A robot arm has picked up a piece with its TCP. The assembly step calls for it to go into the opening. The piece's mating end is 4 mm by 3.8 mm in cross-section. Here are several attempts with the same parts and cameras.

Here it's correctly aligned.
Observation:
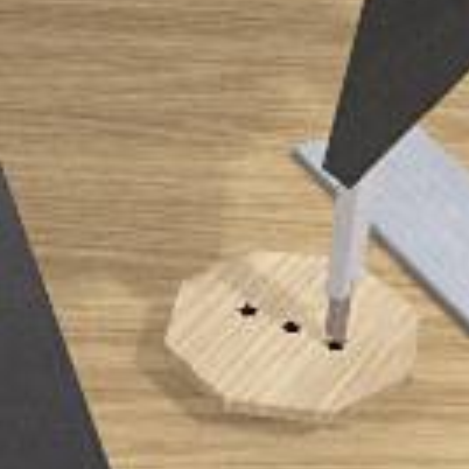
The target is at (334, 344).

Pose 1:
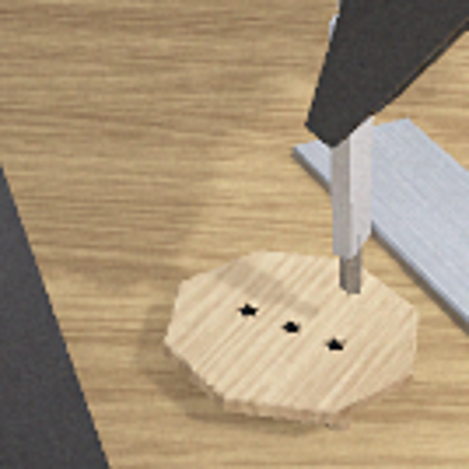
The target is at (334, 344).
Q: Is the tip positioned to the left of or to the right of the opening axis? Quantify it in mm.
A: Right, 1.6 mm

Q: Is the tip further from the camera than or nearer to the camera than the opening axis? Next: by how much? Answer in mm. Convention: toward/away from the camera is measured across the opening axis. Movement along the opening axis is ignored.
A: Further, 3.1 mm

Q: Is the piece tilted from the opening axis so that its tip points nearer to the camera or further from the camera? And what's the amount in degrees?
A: Further, 8°

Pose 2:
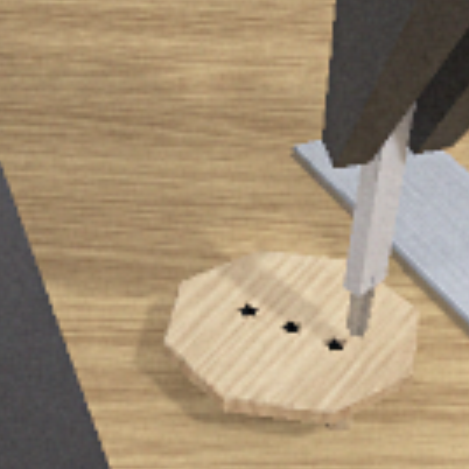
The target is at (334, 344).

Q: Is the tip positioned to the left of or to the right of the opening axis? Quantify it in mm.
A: Right, 3.6 mm

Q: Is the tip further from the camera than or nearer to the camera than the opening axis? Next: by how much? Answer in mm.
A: Nearer, 1.5 mm

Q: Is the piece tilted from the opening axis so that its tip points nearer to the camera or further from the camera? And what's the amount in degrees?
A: 0°

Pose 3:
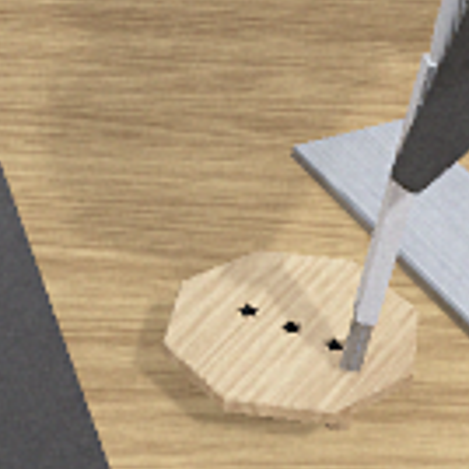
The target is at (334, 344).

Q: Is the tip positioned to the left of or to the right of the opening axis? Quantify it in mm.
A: Right, 3.3 mm

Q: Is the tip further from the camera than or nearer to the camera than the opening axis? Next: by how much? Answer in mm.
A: Nearer, 7.2 mm

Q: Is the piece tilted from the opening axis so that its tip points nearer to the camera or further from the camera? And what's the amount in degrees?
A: Nearer, 14°

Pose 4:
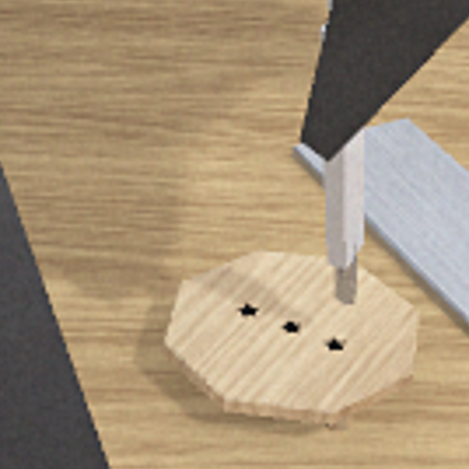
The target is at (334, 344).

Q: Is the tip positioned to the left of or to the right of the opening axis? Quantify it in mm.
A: Right, 1.0 mm

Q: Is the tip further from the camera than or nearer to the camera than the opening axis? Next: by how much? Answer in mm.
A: Nearer, 0.4 mm

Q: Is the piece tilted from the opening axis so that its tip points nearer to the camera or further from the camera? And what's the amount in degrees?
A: Further, 7°

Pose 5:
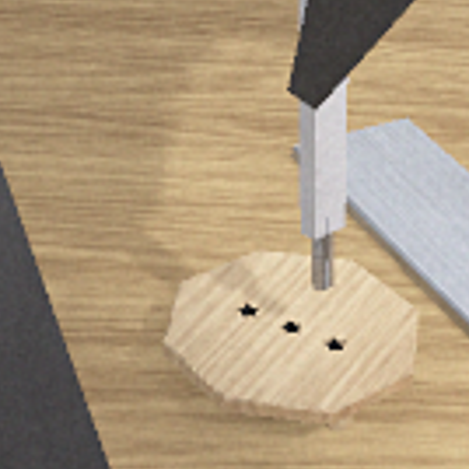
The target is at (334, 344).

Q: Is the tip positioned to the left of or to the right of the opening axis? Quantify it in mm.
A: Left, 3.5 mm

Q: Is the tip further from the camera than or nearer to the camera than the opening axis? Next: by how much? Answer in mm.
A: Further, 1.2 mm

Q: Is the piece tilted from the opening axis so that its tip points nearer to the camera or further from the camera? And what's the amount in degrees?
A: Nearer, 10°
